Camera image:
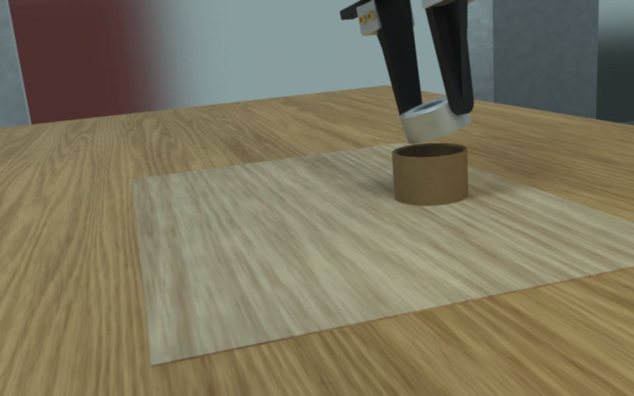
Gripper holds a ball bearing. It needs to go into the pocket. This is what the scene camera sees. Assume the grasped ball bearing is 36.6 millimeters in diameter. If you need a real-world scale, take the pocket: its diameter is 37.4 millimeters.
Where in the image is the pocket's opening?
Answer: [429, 150]
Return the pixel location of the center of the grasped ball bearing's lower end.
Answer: [439, 131]
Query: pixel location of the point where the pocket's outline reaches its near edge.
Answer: [429, 156]
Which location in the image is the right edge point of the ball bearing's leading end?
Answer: [471, 120]
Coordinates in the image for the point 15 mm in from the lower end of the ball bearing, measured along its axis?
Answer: [430, 106]
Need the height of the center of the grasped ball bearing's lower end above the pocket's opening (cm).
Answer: 1.03 cm
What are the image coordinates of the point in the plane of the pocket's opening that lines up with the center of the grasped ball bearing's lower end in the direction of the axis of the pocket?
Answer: [440, 149]
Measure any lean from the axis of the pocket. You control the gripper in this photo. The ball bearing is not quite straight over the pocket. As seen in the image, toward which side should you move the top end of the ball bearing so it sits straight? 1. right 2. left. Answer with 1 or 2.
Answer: 1
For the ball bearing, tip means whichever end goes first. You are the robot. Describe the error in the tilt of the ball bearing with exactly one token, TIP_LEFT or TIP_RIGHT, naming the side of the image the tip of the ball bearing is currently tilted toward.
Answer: TIP_RIGHT
